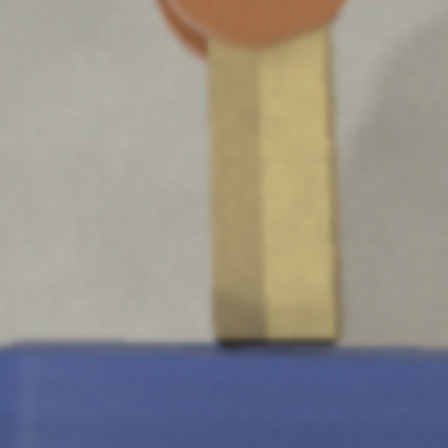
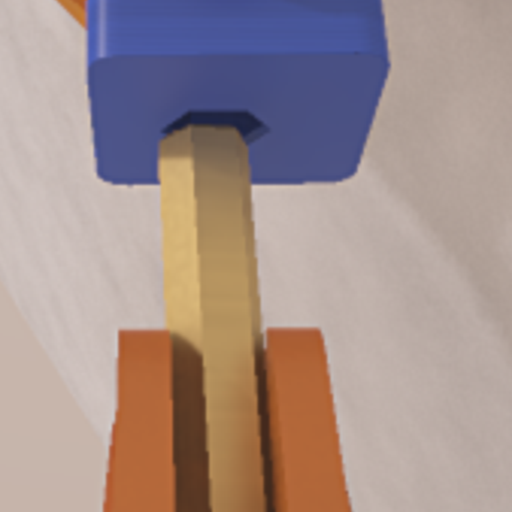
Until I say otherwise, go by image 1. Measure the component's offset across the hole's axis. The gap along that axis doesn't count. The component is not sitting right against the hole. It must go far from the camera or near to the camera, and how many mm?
Far from the camera, by 1.1 mm.
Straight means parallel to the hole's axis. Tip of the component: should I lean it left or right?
Left.
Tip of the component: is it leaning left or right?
Right.
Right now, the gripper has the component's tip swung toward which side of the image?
Right
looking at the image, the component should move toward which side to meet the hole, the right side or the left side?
the left side
